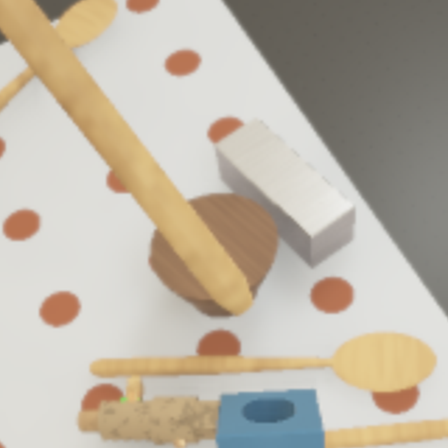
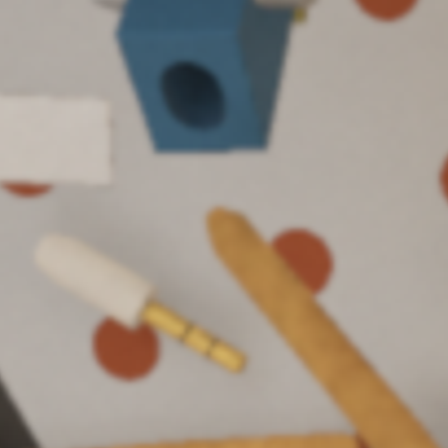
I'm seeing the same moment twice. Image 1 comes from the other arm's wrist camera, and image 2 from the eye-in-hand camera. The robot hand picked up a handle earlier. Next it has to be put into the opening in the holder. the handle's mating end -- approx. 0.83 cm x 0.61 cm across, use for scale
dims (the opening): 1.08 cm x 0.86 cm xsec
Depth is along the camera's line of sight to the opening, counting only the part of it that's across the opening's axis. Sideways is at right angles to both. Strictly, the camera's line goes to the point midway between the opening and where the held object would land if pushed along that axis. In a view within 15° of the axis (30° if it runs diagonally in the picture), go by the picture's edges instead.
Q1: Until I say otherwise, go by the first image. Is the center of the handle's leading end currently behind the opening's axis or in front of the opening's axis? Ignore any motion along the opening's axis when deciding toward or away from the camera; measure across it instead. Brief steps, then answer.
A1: The first image: leading end at [245, 308], opening at [268, 410]
The second image: leading end at [218, 222], opening at [193, 97]
Let g be the gap along the axis, d the offset away from the first image's camera, and s the offset to the right in the first image
s ≈ -2.9 mm
In the first image it looks 17.1 mm out along the axis: 0.93 g + 0.37 d = 17.1
In the second image it looks 14.6 mm out along the axis: 0.59 g + 0.71 d + 0.37 s = 14.6
Solving: g = 14.3 mm, d = 10.2 mm
Answer: Behind
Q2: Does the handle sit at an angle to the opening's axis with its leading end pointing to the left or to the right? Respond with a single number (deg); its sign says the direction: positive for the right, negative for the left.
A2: 34
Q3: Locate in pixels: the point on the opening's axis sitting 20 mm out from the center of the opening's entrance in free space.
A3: [262, 287]
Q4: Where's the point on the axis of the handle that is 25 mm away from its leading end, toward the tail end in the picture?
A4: [147, 182]
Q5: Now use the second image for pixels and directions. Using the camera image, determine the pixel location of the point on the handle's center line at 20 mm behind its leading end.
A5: [284, 301]
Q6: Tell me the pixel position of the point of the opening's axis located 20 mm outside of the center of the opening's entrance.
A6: [170, 188]
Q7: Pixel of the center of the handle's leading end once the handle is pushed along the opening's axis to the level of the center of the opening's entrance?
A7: [232, 158]
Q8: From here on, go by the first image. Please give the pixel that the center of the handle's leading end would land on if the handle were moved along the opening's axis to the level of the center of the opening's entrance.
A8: [250, 389]
